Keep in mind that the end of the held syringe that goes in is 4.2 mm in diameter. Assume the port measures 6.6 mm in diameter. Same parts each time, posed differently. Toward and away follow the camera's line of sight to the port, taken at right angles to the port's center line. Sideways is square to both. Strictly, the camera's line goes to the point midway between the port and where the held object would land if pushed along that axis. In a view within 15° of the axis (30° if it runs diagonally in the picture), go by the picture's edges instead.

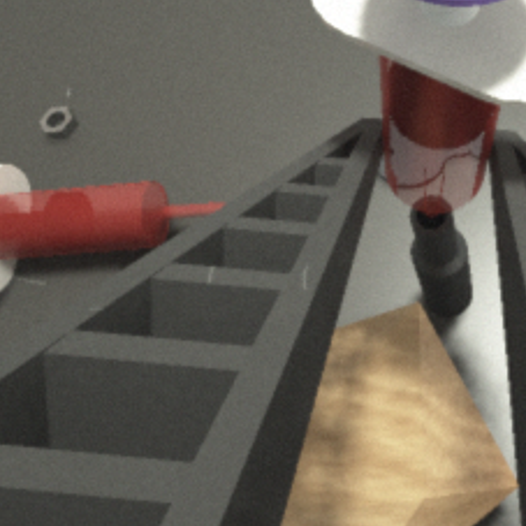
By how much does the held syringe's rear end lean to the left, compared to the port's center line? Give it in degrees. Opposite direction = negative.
-7
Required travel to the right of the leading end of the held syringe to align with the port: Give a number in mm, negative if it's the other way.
0
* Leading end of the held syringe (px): (431, 209)
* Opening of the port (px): (431, 215)

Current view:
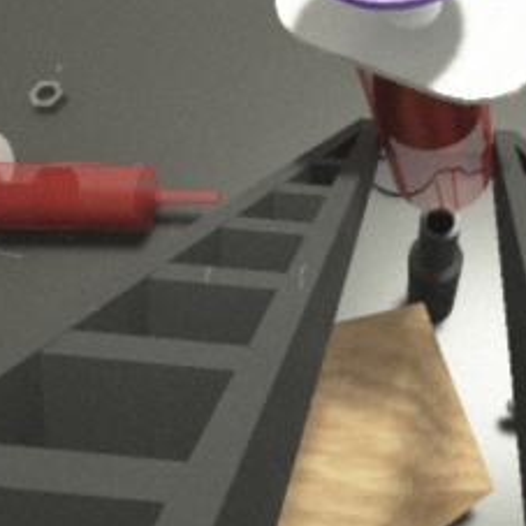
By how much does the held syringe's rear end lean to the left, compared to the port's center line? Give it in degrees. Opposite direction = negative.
7
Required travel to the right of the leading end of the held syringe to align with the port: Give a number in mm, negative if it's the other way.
-2
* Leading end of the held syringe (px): (450, 208)
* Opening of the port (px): (440, 221)

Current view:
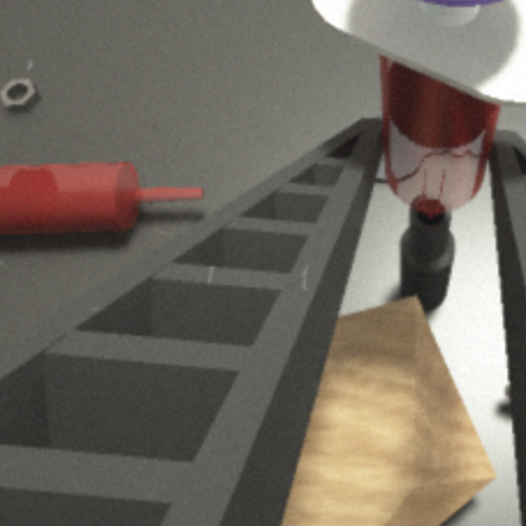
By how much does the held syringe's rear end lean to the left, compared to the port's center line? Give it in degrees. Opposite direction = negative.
0
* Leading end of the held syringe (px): (430, 209)
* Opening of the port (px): (430, 211)

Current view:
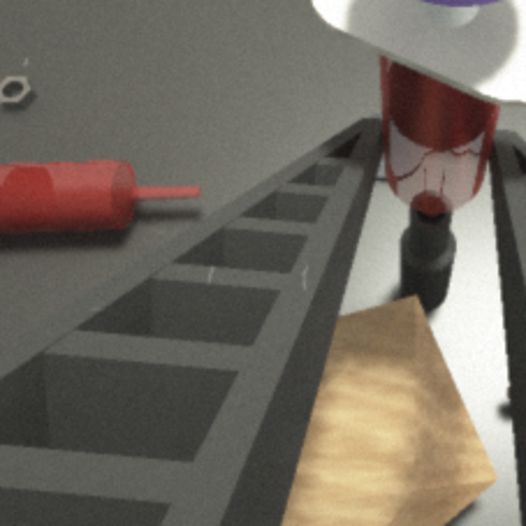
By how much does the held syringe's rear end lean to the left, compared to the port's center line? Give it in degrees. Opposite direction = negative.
0
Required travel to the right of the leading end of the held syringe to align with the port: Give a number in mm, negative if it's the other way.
0
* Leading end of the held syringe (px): (431, 209)
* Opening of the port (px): (431, 209)

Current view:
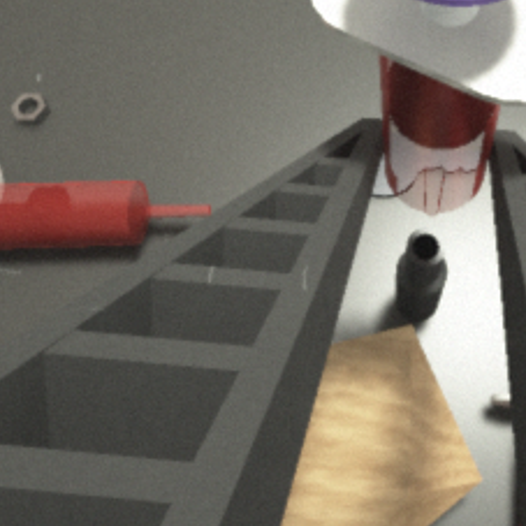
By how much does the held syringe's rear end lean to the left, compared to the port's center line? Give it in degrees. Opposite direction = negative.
2
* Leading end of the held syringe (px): (431, 209)
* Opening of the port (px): (425, 246)

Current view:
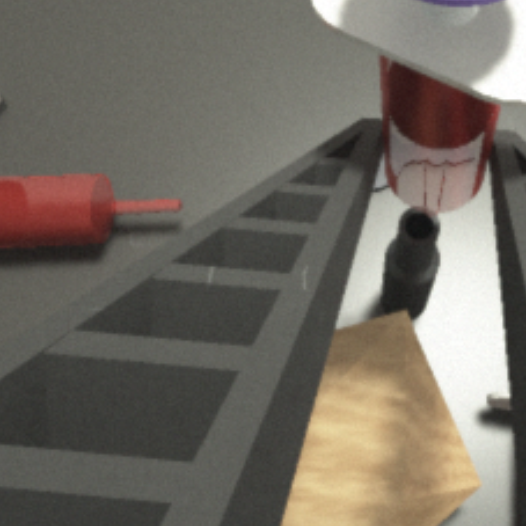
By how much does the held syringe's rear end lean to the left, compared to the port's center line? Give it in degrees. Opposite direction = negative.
3
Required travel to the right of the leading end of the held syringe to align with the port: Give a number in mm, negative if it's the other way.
-2
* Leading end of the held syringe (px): (431, 209)
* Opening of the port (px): (419, 225)

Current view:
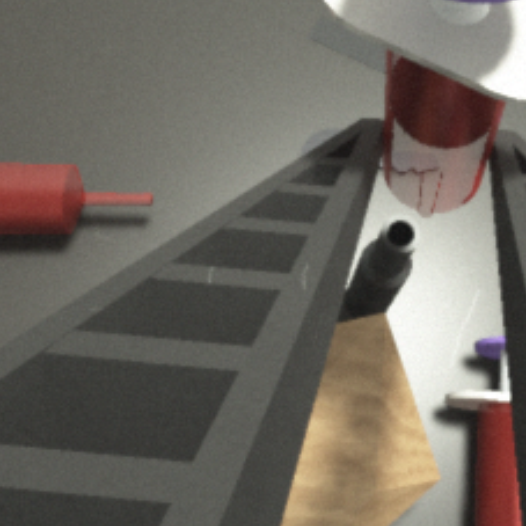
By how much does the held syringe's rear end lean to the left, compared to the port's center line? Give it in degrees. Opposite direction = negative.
8
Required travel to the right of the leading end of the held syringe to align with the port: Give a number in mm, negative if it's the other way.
-2
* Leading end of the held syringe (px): (425, 210)
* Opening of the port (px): (401, 233)

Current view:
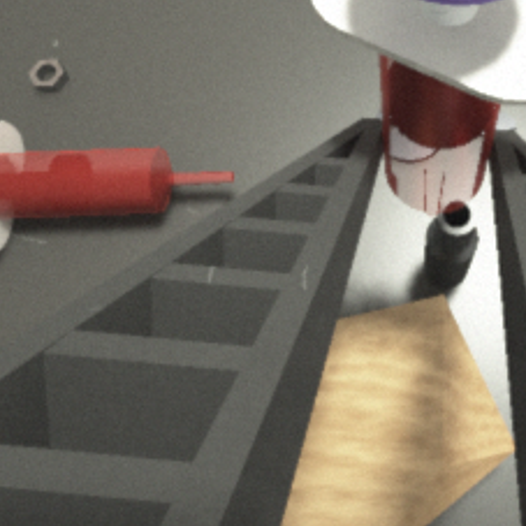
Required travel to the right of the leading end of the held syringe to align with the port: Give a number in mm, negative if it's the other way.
6
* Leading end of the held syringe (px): (431, 209)
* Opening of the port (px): (457, 214)
